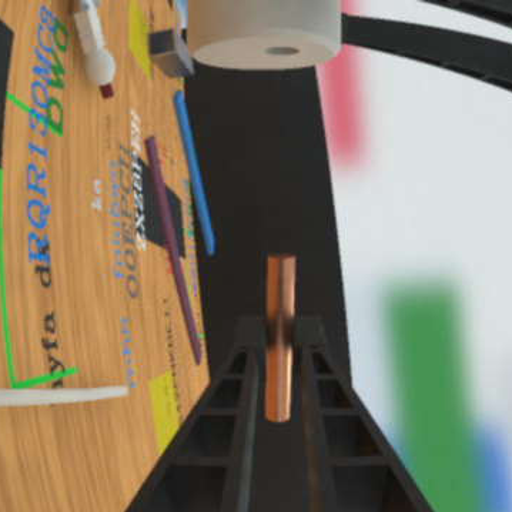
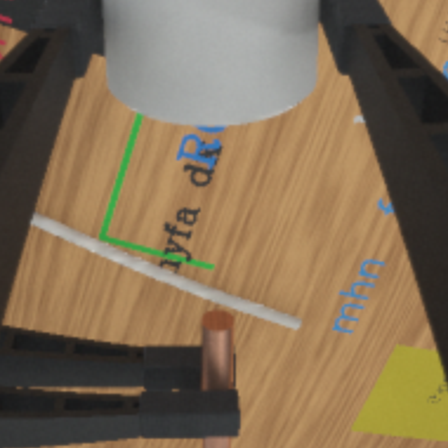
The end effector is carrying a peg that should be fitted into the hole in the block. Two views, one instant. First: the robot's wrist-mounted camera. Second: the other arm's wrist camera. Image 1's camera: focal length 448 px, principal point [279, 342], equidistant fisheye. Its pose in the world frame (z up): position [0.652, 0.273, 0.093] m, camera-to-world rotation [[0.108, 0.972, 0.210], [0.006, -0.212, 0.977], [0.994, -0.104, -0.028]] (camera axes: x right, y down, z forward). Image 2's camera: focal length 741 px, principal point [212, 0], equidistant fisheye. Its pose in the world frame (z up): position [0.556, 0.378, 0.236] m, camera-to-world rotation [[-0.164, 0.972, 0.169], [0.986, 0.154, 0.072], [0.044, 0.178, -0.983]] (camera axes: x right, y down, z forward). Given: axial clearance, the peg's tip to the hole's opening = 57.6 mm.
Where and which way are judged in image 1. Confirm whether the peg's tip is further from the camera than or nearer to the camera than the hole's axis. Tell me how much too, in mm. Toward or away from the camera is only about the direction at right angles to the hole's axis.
5.5 mm further

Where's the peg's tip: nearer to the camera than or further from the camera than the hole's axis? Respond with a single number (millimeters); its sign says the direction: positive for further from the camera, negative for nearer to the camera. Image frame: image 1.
5.5

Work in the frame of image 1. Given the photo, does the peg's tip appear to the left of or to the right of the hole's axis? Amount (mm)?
0.0 mm

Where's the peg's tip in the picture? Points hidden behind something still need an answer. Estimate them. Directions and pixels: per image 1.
[281, 256]

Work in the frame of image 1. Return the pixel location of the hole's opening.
[281, 51]

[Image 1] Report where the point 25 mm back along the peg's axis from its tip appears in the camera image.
[279, 337]

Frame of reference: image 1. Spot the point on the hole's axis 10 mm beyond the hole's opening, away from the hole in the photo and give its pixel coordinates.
[281, 86]

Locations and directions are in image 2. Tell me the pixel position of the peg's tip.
[217, 320]

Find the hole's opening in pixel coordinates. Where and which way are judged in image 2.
[187, 94]

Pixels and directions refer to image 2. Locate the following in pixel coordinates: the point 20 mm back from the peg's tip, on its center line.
[217, 378]

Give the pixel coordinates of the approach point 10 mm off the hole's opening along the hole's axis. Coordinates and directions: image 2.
[188, 140]

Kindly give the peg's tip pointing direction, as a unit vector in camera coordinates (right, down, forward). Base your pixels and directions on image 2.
[0.00, -0.95, -0.30]

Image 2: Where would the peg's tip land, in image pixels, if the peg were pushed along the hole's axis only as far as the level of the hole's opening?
[215, 94]

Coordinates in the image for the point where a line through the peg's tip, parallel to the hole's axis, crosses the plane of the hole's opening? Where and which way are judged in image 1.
[281, 55]
